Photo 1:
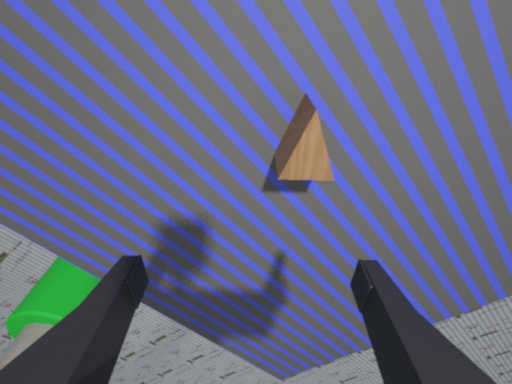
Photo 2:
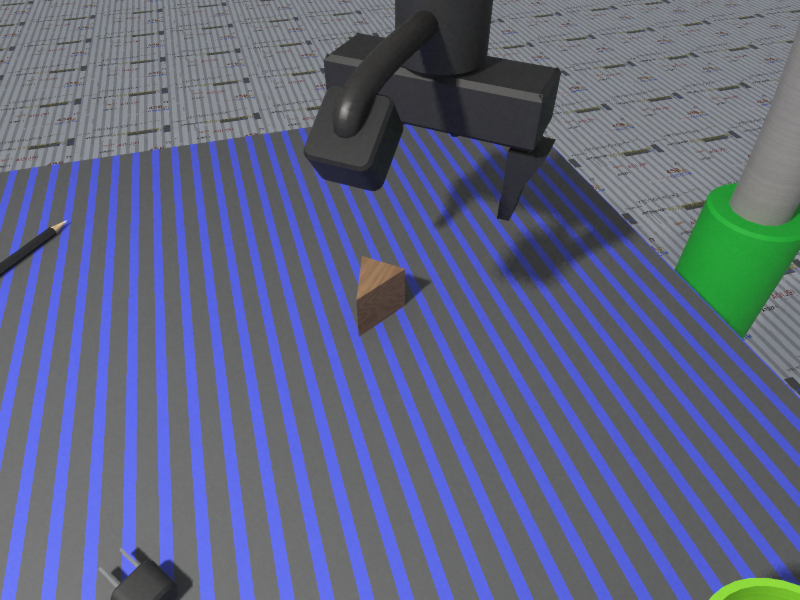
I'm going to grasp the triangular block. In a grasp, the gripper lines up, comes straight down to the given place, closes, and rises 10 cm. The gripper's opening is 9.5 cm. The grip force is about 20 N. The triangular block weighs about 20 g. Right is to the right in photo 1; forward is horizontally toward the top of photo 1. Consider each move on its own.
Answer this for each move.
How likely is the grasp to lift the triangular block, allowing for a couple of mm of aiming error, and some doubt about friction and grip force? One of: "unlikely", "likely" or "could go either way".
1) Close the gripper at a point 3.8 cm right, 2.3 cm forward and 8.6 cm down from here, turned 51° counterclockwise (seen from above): likely
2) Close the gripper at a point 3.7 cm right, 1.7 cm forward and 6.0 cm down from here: unlikely
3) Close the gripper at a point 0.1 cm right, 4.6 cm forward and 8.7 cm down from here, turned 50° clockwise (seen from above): unlikely
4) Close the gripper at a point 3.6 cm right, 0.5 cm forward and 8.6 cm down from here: likely
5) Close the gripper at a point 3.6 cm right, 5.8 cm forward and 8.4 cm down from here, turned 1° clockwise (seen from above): likely
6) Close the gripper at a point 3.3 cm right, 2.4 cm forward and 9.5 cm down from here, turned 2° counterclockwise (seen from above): likely
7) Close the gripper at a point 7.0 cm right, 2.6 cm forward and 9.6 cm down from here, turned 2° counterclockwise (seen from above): unlikely
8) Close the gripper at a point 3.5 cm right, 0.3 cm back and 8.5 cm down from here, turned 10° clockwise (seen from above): could go either way
